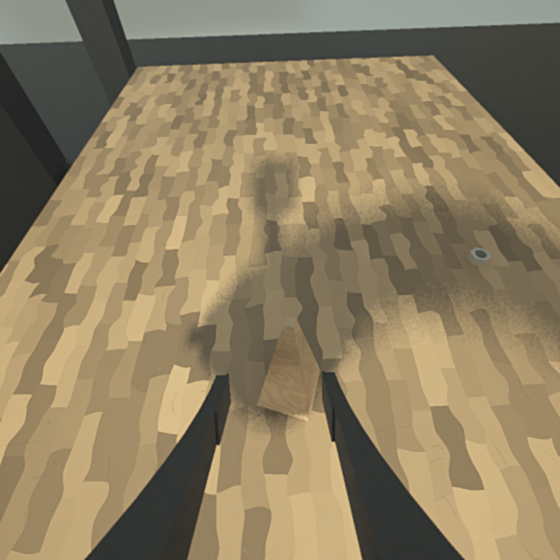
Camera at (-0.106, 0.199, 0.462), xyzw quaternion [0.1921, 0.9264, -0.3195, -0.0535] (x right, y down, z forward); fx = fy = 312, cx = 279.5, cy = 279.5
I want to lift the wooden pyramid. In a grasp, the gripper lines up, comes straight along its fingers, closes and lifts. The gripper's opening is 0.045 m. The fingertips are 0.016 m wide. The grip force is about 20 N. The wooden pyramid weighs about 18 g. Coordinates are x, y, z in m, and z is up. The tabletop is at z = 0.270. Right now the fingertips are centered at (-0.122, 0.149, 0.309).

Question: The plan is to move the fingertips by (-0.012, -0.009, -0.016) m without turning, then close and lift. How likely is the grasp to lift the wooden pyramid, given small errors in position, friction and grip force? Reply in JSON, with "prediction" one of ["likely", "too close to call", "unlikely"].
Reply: {"prediction": "likely"}

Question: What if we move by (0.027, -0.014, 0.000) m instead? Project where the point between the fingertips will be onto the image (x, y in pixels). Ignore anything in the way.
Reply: (215, 381)

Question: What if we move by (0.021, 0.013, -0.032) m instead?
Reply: (250, 446)
